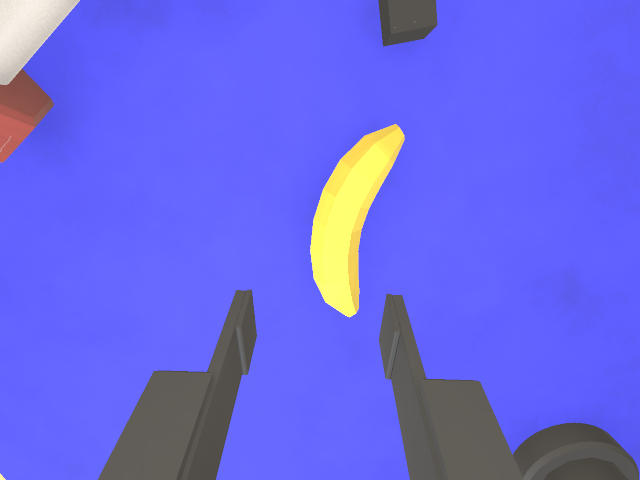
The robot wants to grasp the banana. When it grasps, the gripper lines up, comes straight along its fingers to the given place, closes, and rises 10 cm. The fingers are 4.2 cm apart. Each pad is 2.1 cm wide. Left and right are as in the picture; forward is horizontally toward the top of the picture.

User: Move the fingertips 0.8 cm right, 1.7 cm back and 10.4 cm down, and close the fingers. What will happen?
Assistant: It's held firmly, and lifts cleanly.

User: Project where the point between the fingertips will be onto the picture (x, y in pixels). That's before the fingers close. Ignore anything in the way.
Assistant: [333, 257]

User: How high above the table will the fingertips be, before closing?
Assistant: 0.9 cm

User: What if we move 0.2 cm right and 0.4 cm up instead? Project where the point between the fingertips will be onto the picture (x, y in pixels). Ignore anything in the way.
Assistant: [325, 322]

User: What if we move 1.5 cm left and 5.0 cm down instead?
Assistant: [288, 262]

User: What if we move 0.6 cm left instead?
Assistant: [299, 315]

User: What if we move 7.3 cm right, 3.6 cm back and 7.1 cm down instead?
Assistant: [449, 309]

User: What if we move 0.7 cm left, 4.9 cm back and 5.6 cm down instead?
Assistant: [307, 344]

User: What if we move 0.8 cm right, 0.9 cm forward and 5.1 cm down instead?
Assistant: [337, 244]

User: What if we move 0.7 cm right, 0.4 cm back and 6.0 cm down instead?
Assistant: [333, 262]
